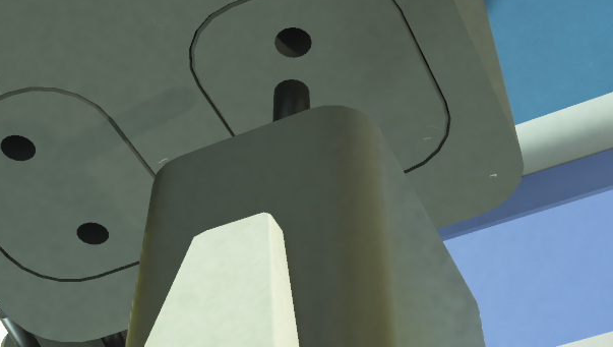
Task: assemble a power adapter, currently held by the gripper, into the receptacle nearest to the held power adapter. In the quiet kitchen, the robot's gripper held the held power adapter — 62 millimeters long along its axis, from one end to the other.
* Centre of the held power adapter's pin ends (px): (324, 143)
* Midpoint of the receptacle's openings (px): (323, 94)
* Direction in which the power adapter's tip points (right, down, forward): [-0.03, -0.63, 0.78]
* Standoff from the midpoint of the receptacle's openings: 10.0 mm
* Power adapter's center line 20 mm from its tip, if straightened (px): (326, 260)

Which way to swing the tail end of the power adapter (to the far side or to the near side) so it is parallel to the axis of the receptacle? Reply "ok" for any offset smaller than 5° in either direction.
ok

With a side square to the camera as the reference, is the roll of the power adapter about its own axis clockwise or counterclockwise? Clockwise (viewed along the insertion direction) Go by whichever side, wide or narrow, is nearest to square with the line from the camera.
Counterclockwise

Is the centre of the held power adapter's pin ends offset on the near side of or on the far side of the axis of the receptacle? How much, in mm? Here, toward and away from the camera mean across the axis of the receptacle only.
Far side, 0.1 mm

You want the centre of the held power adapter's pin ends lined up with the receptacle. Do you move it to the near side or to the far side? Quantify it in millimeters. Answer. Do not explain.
Near side, 0.1 mm
